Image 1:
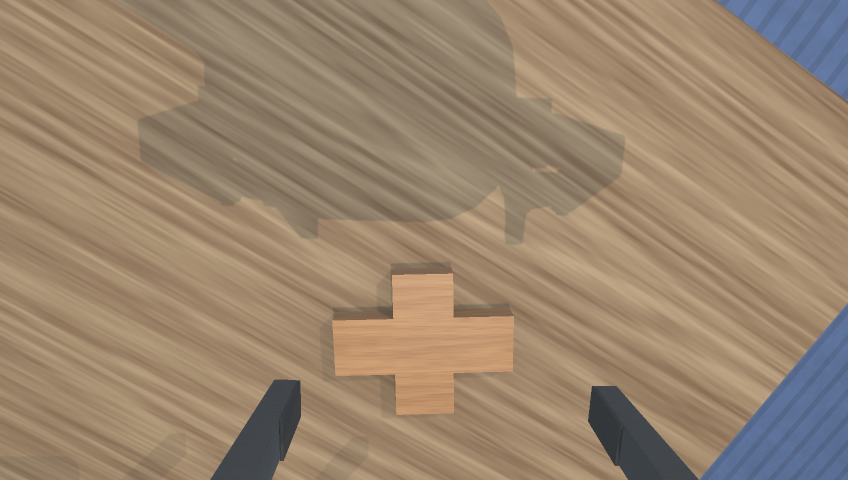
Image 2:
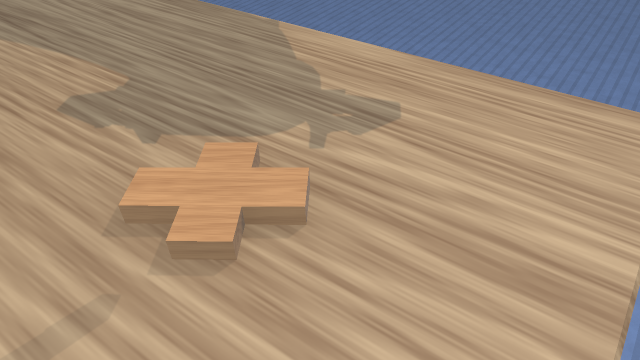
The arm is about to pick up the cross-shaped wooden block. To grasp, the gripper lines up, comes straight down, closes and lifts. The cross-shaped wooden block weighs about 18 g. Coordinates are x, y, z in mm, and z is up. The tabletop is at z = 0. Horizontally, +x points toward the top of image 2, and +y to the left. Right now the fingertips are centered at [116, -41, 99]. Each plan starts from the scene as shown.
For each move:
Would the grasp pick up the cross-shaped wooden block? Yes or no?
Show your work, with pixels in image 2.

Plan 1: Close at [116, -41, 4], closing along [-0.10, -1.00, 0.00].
Open fingertips: [168, 158] and [312, 163]
Their height above the table: 4 mm
Way in: clear.
The fingers overlap it by 6 mm from their tips.
Width at the pads: 24 mm
Once gripped, the pads press on it head-on.
Weight: about 18 g
Center of mass: [219, 194], 26 mm horizontally from the middle of where it's gripped
The pads can hold that.
Answer: Yes

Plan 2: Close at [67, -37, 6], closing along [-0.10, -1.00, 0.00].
Open fingertips: [126, 228] and [300, 236]
Their height above the table: 6 mm
Way in: clear.
The fingers overlap it by 4 mm from their tips.
Width at the pads: 25 mm
Once gripped, the pads press on it head-on.
Weight: about 18 g
Center of mass: [219, 194], 23 mm horizontally from the middle of where it's gripped
The pads can hold that.
Answer: Yes

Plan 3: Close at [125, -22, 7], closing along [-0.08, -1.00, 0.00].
Open fingertips: [132, 145] and [273, 148]
Their height above the table: 7 mm
Way in: clear.
The fingers overlap it by 3 mm from their tips.
They meet a corner or a slope.
That's too steep for friction to hold.
Answer: No

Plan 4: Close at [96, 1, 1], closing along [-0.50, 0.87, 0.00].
Open fingertips: [57, 224] and [215, 169]
Their height above the table: 1 mm
Way in: a finger hits the cross-shaped wooden block at [208, 149].
Answer: No

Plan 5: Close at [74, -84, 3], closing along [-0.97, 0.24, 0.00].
Open fingertips: [308, 294] and [347, 171]
Their height above the table: 3 mm
Way in: clear.
Between the pads: nothing. They close 6 mm to the side of it.
Answer: No
